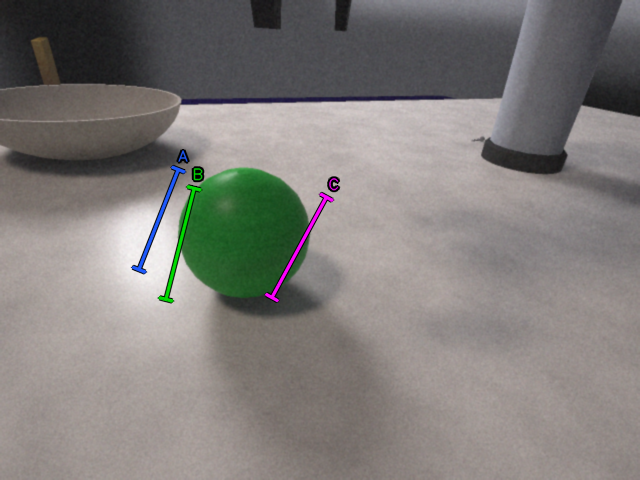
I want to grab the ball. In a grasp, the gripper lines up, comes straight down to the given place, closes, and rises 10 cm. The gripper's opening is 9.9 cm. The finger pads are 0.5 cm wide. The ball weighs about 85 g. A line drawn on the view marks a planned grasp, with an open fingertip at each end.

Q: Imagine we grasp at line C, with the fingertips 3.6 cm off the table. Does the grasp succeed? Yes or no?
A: No
